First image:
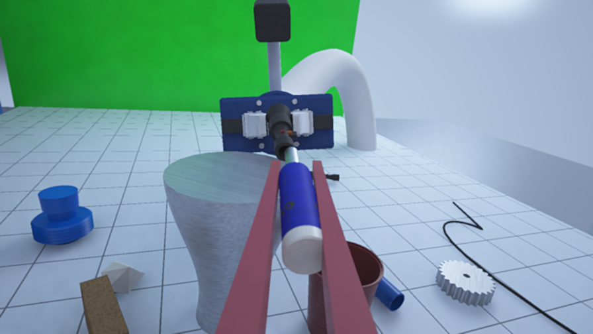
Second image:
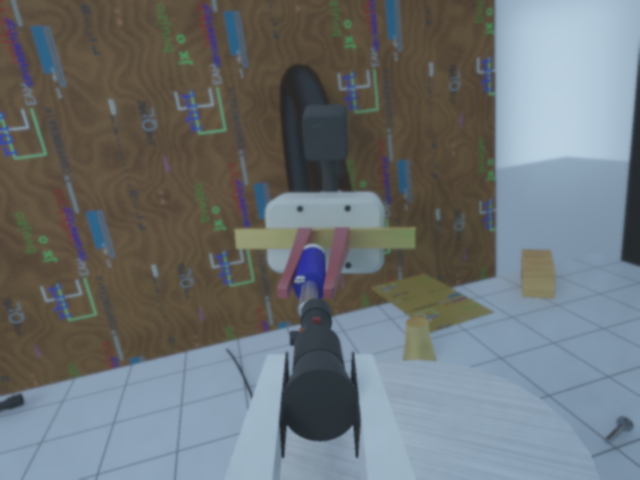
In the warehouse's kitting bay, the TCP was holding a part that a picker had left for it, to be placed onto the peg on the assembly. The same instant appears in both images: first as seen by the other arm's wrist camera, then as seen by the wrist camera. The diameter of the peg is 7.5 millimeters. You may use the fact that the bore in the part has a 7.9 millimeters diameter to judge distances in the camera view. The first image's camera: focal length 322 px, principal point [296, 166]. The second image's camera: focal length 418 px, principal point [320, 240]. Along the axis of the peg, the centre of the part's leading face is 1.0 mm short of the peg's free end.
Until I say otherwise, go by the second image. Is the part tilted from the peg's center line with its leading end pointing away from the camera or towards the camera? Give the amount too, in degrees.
2° away

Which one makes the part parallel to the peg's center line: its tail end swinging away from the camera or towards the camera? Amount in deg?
2° away

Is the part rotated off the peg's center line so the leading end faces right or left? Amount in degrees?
2° left

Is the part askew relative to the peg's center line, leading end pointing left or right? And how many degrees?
2° left

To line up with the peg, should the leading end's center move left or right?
Left
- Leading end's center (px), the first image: [285, 152]
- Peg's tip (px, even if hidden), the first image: [291, 152]
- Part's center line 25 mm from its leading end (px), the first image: [282, 135]
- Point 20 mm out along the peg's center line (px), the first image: [289, 140]
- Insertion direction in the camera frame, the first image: [0.07, 0.42, -0.90]
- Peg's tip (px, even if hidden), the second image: [307, 311]
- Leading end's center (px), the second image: [315, 312]
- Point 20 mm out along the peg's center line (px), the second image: [305, 332]
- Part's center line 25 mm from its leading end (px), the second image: [317, 338]
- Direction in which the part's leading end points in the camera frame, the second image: [-0.03, -0.18, 0.98]
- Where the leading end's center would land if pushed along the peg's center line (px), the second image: [315, 311]
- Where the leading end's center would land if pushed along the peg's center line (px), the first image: [285, 152]
